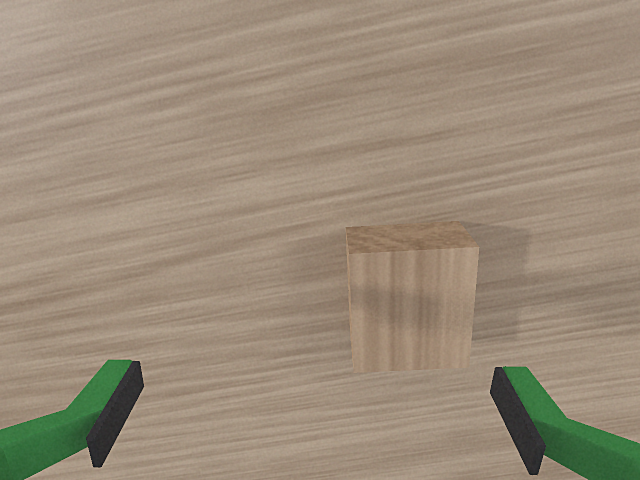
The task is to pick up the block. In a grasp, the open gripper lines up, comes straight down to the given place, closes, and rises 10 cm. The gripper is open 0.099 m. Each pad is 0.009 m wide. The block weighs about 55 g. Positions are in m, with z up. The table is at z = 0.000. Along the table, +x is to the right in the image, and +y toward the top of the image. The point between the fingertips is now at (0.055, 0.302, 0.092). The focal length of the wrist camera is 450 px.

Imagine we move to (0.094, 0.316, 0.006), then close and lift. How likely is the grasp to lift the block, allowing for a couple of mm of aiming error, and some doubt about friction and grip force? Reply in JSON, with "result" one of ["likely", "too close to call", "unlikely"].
{"result": "too close to call"}
